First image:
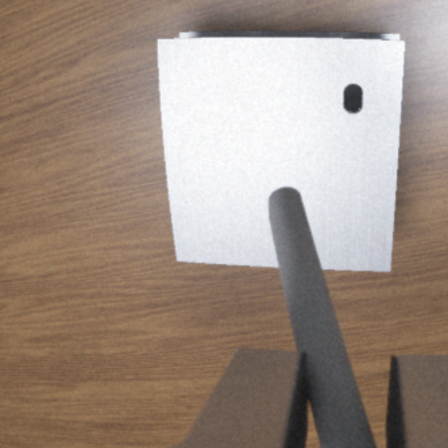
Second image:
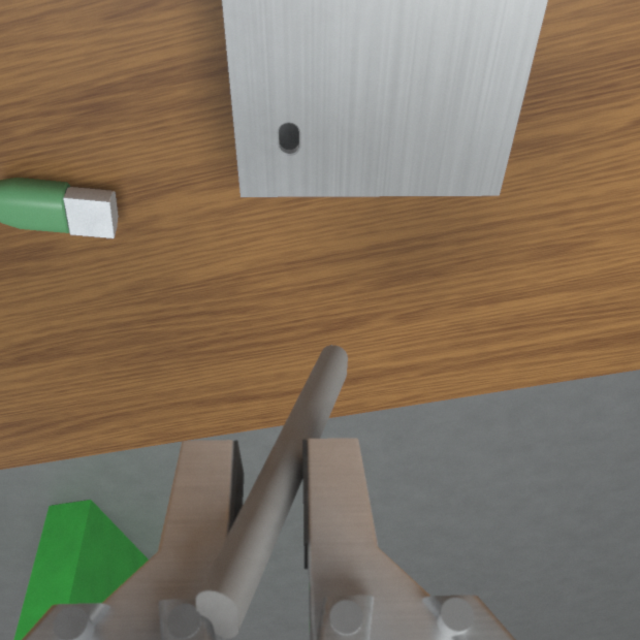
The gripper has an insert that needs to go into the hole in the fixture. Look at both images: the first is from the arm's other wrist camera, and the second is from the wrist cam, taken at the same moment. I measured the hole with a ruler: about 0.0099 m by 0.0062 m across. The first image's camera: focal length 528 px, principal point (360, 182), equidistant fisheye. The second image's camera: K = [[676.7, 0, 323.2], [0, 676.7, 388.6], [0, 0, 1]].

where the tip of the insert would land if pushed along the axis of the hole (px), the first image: (323, 96)
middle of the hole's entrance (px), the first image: (353, 98)
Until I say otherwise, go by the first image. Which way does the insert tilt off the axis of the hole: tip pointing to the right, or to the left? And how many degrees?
15° left
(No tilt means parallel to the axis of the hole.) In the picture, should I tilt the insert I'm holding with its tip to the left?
No
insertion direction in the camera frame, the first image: [0.01, -0.37, 0.93]
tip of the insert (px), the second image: (333, 364)
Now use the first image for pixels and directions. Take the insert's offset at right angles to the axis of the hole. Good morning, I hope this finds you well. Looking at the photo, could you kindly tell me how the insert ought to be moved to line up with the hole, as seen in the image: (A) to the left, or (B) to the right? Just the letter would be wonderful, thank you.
B
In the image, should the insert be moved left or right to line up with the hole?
Right
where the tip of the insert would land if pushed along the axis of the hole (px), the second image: (322, 140)
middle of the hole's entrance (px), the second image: (289, 139)
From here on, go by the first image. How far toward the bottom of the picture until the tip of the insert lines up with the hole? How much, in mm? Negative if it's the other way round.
0.7
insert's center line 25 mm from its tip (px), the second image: (301, 433)
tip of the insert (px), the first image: (285, 208)
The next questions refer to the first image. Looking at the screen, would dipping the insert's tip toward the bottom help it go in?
Yes
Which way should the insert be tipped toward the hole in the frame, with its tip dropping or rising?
dropping
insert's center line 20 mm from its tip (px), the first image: (306, 296)
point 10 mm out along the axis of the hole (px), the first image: (352, 105)
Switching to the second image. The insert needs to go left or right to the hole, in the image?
Left
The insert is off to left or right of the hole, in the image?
Right
